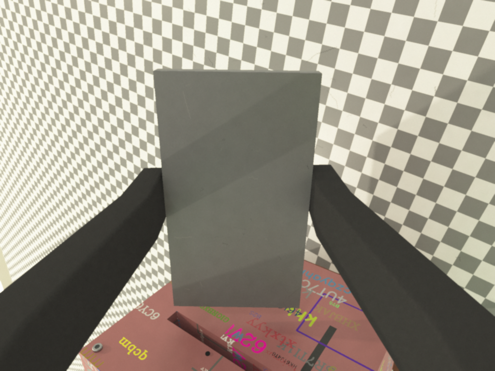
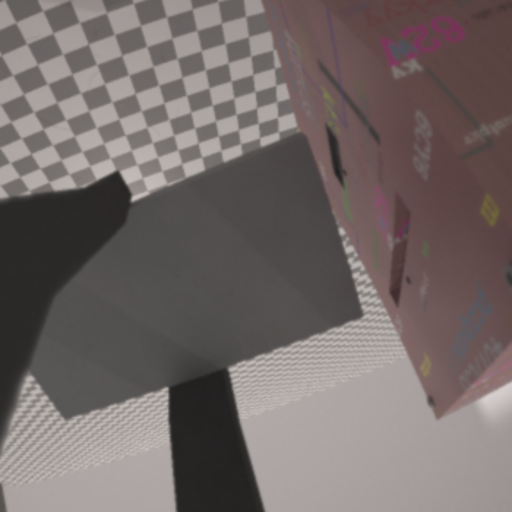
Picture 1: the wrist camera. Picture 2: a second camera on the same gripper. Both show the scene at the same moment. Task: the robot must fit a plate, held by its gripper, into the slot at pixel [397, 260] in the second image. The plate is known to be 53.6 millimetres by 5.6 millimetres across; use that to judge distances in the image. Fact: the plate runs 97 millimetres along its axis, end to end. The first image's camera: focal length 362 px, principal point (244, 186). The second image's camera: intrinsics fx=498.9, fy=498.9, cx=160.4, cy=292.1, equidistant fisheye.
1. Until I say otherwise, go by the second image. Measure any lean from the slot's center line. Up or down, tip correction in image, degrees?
Up 3°
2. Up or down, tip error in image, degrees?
Down 3°
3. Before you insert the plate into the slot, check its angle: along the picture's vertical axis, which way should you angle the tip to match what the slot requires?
Up
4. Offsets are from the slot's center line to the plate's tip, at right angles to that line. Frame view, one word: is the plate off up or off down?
up
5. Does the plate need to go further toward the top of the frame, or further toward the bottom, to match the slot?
Further toward the bottom
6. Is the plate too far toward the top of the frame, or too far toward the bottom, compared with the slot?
Too far toward the top
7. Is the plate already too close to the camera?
No
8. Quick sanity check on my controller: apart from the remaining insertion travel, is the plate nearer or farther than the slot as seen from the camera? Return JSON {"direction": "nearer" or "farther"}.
{"direction": "farther"}
